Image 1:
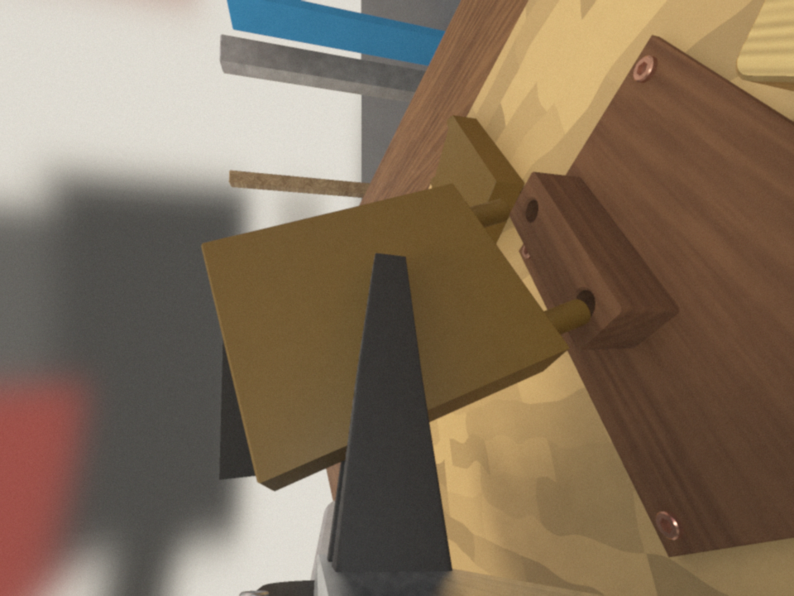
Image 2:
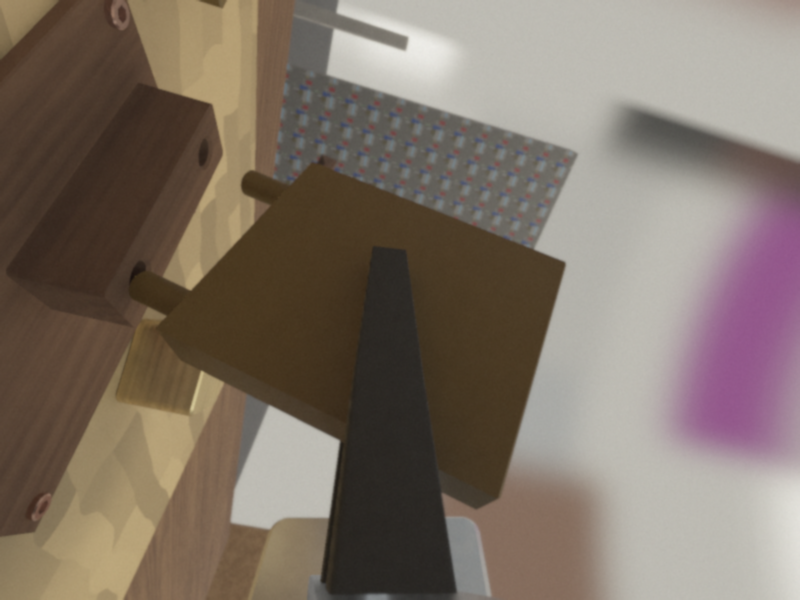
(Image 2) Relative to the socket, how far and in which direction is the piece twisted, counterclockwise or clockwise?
It's twisted 5.7° clockwise.
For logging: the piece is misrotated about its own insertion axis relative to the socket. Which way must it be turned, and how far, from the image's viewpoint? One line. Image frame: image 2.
counterclockwise 5.7 degrees
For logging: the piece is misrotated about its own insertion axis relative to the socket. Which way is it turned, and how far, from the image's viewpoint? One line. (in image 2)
clockwise 5.7 degrees
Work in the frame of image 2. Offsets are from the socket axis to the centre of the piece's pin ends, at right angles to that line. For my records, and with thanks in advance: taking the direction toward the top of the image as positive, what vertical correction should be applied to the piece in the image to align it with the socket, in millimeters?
+2.5 mm
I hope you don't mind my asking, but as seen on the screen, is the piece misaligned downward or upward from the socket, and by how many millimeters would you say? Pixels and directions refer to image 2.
Downward, 2.5 mm
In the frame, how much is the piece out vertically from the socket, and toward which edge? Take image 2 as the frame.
2.5 mm, toward the bottom edge
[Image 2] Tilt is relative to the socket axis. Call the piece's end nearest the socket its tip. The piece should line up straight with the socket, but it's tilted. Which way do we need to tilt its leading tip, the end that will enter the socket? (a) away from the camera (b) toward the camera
b
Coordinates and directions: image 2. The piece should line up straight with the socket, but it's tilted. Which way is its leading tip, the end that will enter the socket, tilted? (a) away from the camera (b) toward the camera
a
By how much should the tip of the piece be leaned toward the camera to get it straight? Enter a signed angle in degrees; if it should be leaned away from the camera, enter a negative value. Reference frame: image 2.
16.1°
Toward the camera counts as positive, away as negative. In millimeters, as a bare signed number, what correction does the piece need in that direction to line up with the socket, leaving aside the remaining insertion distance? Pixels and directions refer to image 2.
-0.7
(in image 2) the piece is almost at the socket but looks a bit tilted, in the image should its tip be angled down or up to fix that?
its tip should be angled down.
